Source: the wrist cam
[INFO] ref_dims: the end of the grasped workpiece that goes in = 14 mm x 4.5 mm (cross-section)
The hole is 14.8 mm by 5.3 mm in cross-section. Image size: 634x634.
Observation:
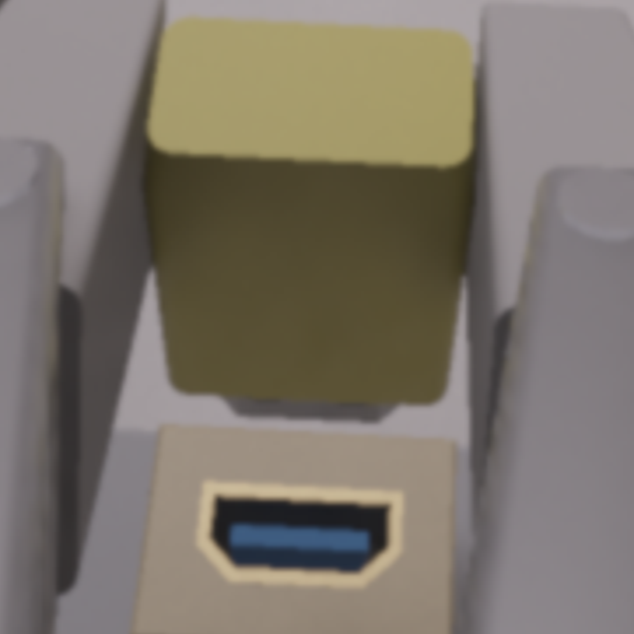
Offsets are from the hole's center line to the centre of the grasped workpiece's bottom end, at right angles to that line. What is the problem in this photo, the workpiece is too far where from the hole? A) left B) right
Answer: B
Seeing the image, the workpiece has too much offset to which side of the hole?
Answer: The right
